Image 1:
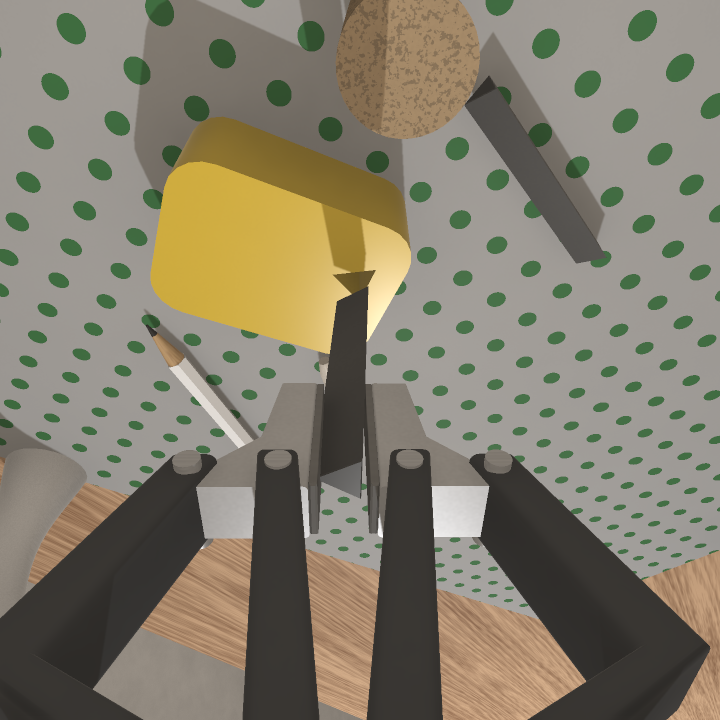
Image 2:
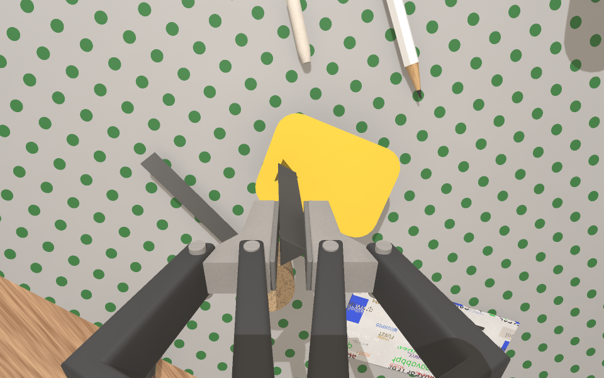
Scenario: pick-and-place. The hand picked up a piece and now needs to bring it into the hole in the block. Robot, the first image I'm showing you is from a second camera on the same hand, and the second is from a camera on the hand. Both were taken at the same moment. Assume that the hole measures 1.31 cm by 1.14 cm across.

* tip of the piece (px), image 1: (357, 301)
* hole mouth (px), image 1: (356, 282)
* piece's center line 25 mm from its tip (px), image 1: (354, 347)
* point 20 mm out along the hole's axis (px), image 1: (355, 326)
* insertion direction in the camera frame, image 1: [0.00, -0.71, 0.70]
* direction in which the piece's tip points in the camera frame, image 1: [0.03, -0.57, 0.82]
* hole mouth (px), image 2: (285, 172)
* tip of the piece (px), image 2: (284, 172)
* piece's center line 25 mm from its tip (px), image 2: (285, 192)
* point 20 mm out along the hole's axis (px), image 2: (285, 179)
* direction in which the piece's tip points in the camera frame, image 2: [-0.08, -0.39, 0.92]
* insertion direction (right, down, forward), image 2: [-0.05, -0.21, 0.98]
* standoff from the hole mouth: 7.6 mm
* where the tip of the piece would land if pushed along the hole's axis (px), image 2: (284, 170)
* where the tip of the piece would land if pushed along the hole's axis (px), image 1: (357, 286)
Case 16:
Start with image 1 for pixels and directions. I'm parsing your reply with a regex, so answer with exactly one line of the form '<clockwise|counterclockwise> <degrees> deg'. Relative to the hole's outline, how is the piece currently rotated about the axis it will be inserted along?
counterclockwise 21 deg
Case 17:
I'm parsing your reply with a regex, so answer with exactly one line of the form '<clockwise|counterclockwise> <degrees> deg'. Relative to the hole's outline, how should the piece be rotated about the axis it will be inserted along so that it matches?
clockwise 21 deg
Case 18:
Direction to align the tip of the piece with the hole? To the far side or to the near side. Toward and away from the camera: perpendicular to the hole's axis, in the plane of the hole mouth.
near side
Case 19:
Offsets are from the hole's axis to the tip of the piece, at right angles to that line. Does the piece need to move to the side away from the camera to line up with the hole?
No
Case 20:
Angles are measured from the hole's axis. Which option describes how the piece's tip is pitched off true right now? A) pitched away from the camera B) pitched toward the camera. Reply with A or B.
A
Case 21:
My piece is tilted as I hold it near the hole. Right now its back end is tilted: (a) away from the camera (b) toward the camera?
b
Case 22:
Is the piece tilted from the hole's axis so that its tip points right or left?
right
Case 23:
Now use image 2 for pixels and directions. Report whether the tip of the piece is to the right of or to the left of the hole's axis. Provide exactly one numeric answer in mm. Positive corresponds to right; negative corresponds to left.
-0.5
